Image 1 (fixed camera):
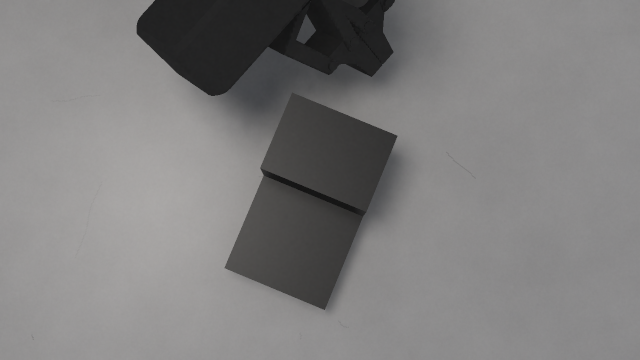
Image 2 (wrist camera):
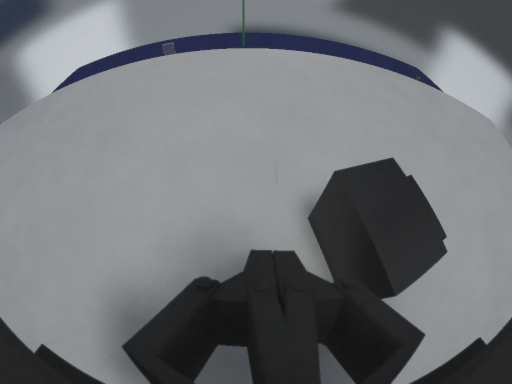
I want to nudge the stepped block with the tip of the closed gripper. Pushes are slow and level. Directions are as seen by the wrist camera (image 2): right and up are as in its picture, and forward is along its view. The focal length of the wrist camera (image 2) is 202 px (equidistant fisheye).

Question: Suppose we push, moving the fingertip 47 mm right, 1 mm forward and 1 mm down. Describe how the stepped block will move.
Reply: It slides, and turns counterclockwise by about 30° (seen from above).

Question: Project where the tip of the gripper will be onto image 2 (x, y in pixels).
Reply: [373, 265]

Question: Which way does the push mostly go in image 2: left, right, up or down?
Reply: right

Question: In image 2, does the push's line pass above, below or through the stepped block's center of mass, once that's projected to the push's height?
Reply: Below it

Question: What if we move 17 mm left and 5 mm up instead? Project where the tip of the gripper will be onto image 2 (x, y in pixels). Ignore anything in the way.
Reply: [228, 262]

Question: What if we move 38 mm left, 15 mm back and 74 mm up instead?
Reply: [165, 78]
